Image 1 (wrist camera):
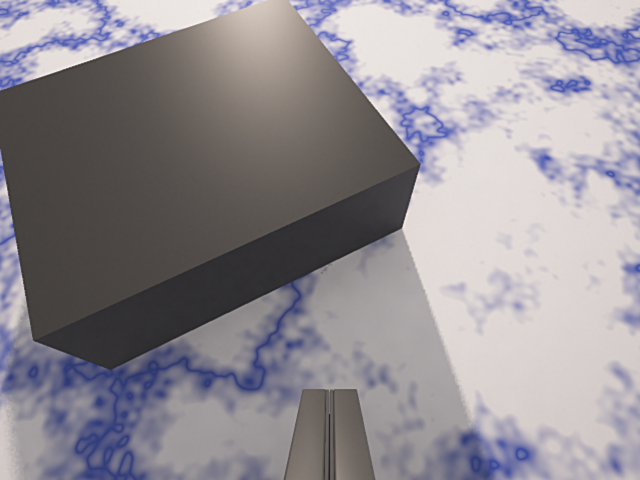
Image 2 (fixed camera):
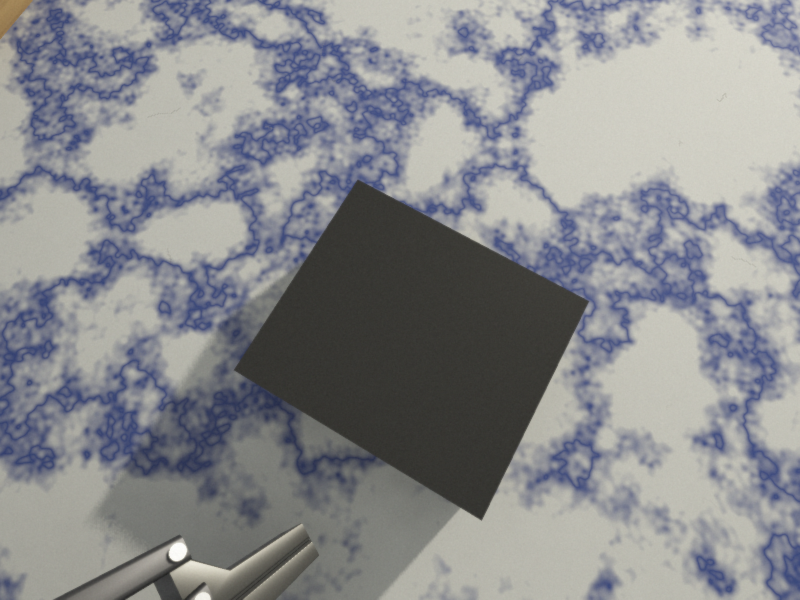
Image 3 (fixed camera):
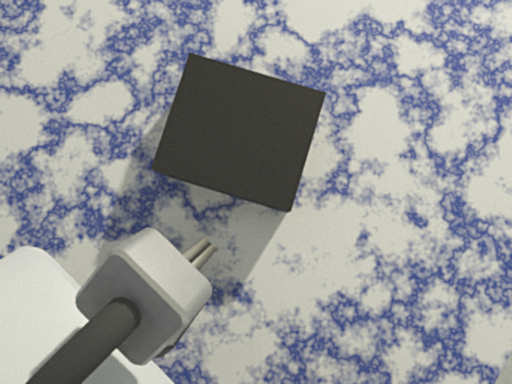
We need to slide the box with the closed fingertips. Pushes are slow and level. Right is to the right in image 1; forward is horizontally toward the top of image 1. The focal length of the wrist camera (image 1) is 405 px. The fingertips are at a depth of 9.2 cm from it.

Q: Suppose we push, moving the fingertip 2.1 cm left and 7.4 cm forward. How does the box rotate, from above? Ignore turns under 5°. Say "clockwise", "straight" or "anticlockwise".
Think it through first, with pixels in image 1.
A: The push goes from [330, 423] to [262, 168].
In image 1, it goes mostly up.
The center of mass is at [205, 164]. Projected to the push's height, it's at [207, 168].
The push's line passes right of the center of mass.
Pushing up, right of the center of mass, turns it counterclockwise.
Answer: anticlockwise

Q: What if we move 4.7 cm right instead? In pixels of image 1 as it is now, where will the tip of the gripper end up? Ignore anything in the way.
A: [539, 423]

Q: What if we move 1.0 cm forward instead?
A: [331, 377]

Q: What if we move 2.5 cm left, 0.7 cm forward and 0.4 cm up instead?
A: [222, 387]
